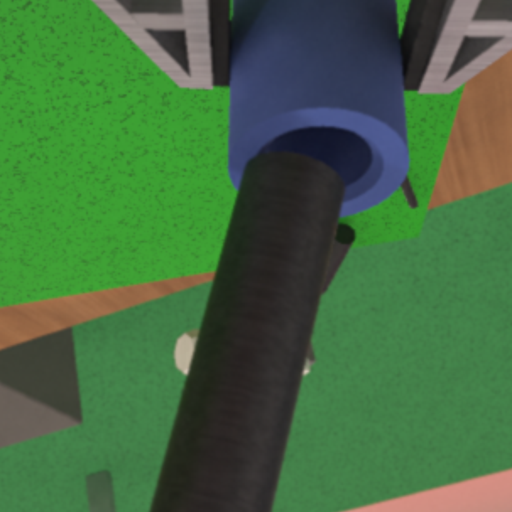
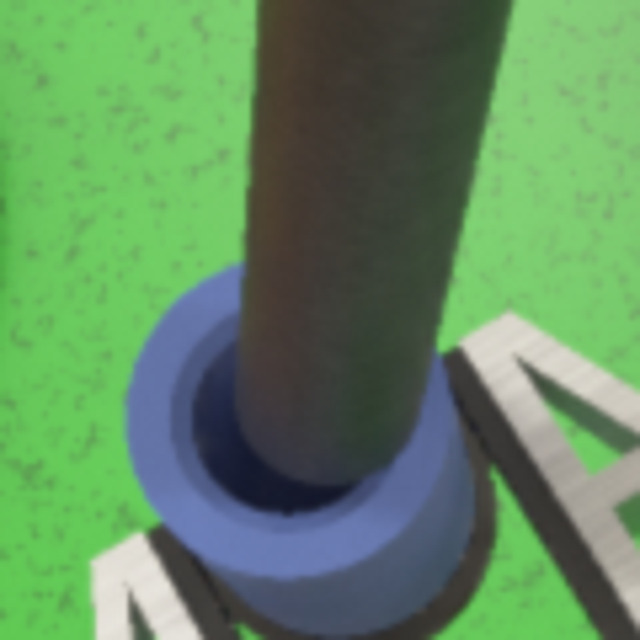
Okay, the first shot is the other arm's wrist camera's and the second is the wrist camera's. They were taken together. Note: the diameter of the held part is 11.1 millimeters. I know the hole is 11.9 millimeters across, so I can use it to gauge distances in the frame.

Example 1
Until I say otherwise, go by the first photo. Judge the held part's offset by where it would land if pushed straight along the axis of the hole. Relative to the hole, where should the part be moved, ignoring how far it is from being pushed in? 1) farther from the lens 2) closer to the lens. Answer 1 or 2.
1

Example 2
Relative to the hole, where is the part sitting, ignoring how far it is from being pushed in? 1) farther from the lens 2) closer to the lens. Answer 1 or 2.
2

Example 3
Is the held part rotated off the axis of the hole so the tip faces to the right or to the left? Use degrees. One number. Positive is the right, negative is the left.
13

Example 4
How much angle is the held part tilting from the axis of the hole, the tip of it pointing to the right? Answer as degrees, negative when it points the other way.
13

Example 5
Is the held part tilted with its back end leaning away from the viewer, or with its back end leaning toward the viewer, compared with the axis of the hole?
away

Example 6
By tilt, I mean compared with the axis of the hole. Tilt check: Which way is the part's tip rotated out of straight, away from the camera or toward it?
The tip is rotated 5° toward the camera.

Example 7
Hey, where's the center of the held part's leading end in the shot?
(294, 181)

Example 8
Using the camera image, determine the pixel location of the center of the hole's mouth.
(318, 168)

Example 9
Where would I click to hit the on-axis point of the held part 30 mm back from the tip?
(226, 448)

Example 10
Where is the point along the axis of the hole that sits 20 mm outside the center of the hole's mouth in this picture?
(322, 332)

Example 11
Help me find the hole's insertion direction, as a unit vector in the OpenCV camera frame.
[0.01, -0.90, 0.44]

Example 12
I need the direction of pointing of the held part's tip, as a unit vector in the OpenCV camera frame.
[0.23, -0.91, 0.35]

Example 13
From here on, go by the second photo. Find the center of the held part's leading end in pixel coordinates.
(328, 396)

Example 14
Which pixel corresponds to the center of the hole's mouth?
(286, 415)

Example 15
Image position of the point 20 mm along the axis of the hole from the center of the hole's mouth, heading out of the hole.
(248, 350)

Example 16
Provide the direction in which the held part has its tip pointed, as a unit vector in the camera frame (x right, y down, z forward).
[-0.02, 0.31, 0.95]

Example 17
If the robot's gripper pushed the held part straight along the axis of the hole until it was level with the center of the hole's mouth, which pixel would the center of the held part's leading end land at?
(332, 403)

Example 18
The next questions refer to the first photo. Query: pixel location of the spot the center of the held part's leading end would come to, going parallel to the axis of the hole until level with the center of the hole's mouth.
(294, 163)

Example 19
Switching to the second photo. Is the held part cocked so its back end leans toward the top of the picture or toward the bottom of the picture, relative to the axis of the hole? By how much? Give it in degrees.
up, 11 deg

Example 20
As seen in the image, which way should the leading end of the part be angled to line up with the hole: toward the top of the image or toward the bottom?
top
